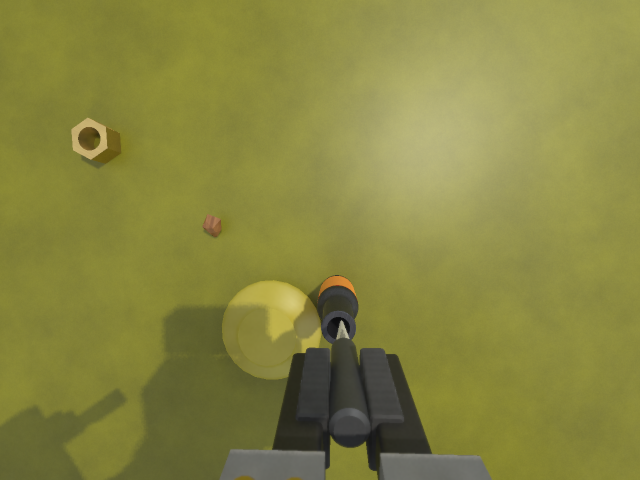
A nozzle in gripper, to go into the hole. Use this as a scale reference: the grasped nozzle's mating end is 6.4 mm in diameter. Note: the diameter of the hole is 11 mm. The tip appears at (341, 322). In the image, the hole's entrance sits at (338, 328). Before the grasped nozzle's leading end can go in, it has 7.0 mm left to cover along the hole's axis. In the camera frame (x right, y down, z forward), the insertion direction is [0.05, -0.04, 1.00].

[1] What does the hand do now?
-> Move the nozzle 5.3 mm further from the camera. Then slide it straight in.
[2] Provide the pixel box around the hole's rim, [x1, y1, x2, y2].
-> [327, 316, 350, 339]
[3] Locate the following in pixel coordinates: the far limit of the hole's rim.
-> (339, 339)
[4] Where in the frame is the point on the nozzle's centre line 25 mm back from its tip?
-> (343, 344)
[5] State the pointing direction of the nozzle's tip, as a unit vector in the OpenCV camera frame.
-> [0.05, -0.04, 1.00]
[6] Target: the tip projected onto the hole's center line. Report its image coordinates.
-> (338, 333)
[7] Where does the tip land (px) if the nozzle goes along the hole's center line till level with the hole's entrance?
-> (341, 317)
